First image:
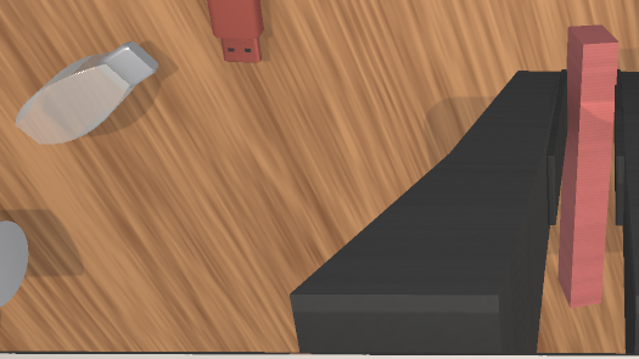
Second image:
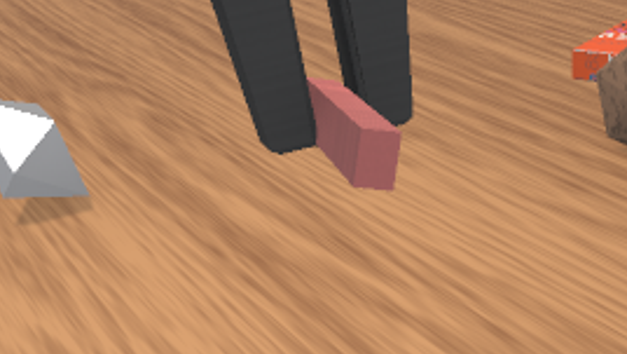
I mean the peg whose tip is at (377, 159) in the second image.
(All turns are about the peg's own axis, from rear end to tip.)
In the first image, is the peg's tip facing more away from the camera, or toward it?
Away
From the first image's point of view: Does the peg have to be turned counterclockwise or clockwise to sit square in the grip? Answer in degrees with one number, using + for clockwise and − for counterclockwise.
19.1
